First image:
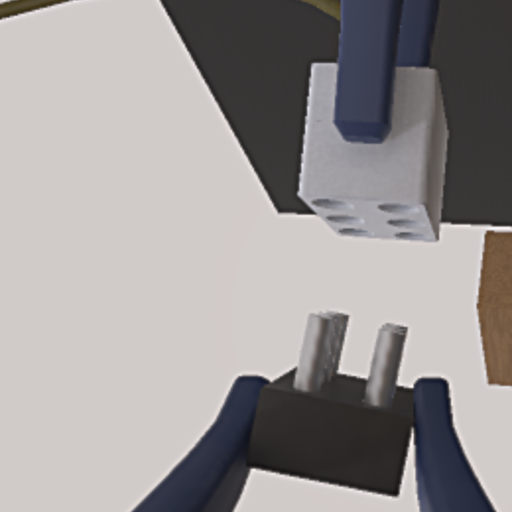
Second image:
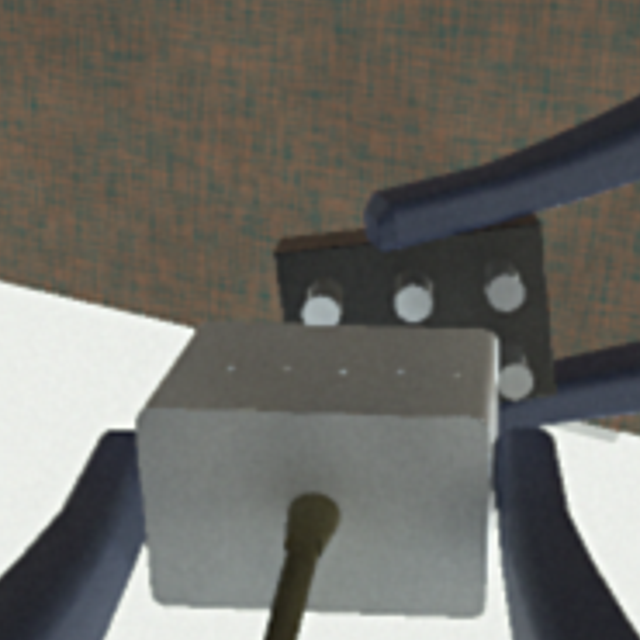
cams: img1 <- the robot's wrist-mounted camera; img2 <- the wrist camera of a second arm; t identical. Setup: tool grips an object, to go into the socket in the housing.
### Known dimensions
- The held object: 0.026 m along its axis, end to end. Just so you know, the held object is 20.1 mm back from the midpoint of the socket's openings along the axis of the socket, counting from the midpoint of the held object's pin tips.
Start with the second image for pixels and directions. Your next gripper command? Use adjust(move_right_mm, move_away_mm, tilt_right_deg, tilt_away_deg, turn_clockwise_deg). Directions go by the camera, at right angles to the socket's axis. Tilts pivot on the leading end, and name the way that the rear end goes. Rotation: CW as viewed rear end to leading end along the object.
adjust(-6.1, 2.2, 4, -9, -7)
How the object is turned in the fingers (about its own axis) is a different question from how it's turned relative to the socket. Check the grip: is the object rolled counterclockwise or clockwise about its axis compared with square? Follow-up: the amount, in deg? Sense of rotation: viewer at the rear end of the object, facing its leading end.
counterclockwise, 1.1°
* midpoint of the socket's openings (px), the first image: (375, 221)
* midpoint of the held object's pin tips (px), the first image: (362, 321)
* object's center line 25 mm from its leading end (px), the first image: (335, 453)
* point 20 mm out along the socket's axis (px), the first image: (366, 323)
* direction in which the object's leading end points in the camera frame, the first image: [0.21, -0.98, -0.02]
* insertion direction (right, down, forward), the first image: [0.08, -0.99, 0.09]
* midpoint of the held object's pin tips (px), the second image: (419, 348)
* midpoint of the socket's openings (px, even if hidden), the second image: (348, 414)
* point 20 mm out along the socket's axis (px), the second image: (369, 350)
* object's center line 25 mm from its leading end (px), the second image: (416, 306)
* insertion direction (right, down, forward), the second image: [-0.06, 0.36, -0.93]
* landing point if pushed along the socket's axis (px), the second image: (403, 413)
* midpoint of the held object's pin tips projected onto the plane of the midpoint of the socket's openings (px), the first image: (372, 214)
